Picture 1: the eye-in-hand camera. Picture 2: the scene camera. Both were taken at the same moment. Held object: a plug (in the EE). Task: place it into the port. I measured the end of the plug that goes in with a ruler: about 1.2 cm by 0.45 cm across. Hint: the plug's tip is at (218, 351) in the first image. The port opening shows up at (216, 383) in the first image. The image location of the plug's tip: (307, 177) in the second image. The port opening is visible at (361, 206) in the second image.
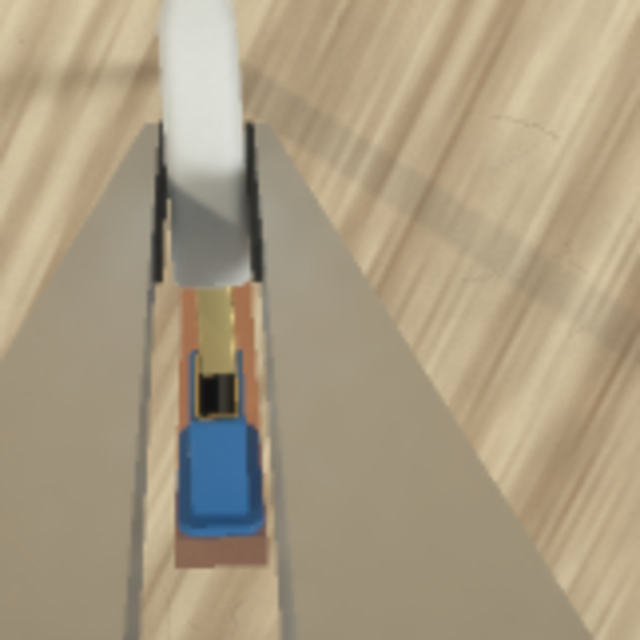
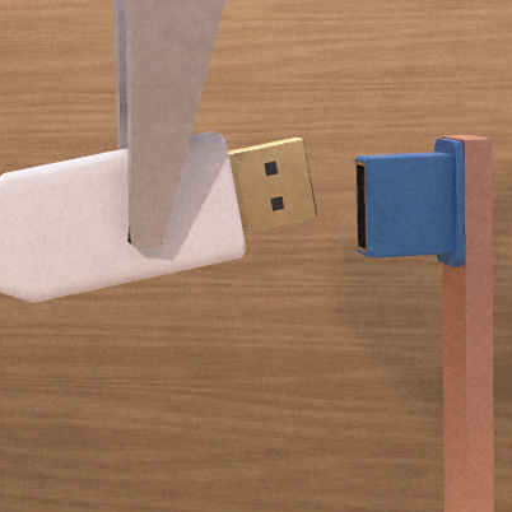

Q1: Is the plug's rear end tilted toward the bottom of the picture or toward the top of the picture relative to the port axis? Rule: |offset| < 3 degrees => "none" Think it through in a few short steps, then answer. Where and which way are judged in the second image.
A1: Tip at (307, 177)
30 mm back along its center line: (111, 218)
If it were straight, that would be at (107, 186)
The difference has a component of 32.2 px toward the bottom of the picture
At about 6.85 px/mm, that's 32.2 / 6.85 = 4.7 mm
Its rear end leans asin(4.7 / 30) = 9° that way, so its tip points toward the top of the picture
Answer: Down

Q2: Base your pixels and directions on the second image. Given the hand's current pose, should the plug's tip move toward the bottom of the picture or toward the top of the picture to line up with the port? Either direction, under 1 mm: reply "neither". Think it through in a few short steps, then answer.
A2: Tip at (307, 177), port at (361, 206)
Gap along the axis ≈ 8.1 mm
Pushed straight in, it lands at (360, 174)
Its miss has a component of 31.8 px toward the top of the picture
Scale that way ≈ 6.69 px/mm
Offset = 31.8 / 6.69 = 4.8 mm
Answer: Down

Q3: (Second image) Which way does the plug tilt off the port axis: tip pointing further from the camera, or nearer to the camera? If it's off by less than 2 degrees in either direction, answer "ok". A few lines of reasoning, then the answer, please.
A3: If it were straight, the plug would be seen about 78° from end-on
It's seen about 77° from end-on
Its rear end leans 78 - 77 = 1° nearer to the camera, so its tip points further from the camera
Answer: ok
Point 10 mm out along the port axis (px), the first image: (214, 314)
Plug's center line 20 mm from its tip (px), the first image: (209, 195)
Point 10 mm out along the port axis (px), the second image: (296, 209)
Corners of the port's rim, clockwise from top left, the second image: (356, 164), (364, 166), (366, 249), (358, 245)
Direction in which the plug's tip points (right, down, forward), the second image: [0.96, -0.22, 0.16]
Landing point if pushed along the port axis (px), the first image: (220, 408)

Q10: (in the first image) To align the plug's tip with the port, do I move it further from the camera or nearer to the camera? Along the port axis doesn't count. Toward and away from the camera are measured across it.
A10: Further

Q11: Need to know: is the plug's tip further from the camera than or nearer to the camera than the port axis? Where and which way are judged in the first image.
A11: Nearer
